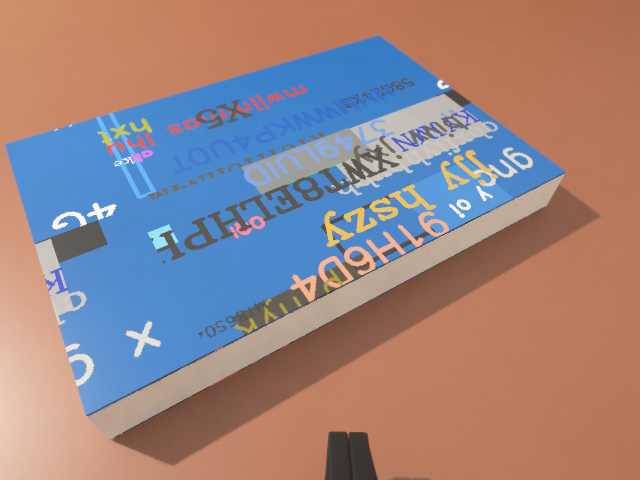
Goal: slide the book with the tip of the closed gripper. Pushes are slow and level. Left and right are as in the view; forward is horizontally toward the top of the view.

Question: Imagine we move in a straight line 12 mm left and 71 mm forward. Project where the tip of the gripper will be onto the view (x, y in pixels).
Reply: [306, 236]

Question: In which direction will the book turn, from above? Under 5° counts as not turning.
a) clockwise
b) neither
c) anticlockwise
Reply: b

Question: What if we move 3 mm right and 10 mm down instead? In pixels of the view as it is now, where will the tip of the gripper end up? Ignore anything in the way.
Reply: [355, 459]

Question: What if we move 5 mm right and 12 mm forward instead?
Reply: [362, 401]

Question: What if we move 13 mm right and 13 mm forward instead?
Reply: [392, 400]
